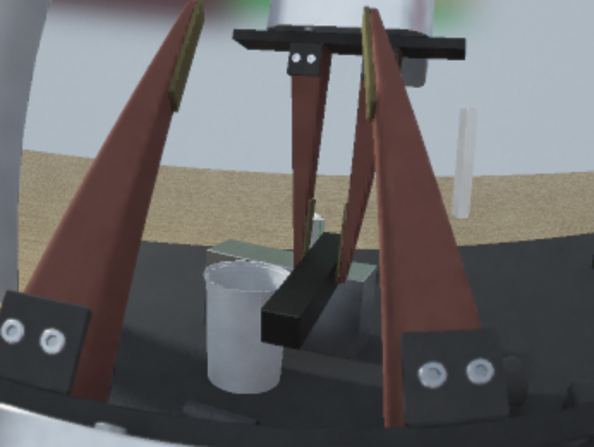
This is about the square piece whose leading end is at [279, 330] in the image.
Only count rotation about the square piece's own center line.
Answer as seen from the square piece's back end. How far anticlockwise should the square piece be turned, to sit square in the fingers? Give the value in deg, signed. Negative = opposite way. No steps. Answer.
0.5
